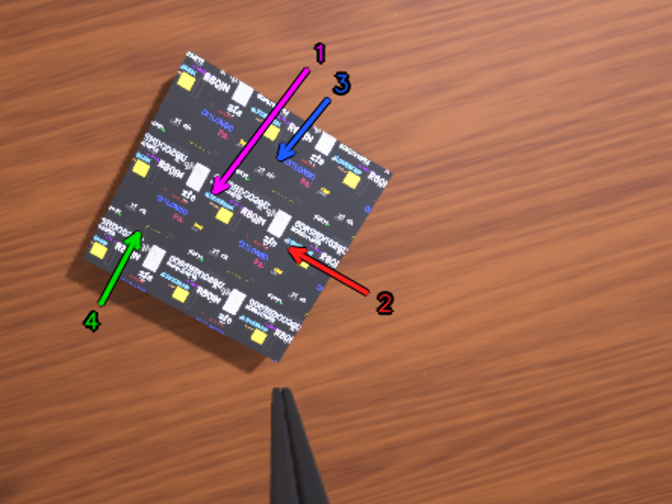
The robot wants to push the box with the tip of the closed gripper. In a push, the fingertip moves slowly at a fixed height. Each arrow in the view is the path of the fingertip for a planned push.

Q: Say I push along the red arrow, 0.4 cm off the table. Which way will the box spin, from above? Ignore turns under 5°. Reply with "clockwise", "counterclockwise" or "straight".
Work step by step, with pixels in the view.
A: The push goes from (366, 292) to (291, 249).
In the view, it goes mostly left.
The center of mass is at (236, 215).
The push's line passes through the center of mass.
Pushing left, through the center of mass, slides it with almost no turn.
Answer: straight
